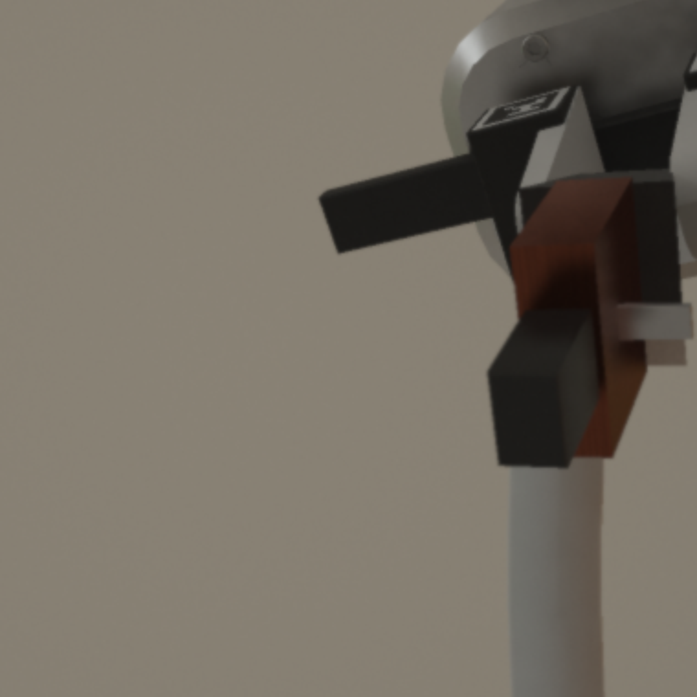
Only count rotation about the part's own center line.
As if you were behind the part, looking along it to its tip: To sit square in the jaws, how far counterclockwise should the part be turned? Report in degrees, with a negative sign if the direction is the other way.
-11
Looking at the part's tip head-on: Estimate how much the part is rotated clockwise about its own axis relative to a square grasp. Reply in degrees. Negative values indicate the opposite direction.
11
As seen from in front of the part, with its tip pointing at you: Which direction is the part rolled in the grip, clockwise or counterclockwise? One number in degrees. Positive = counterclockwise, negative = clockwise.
-11
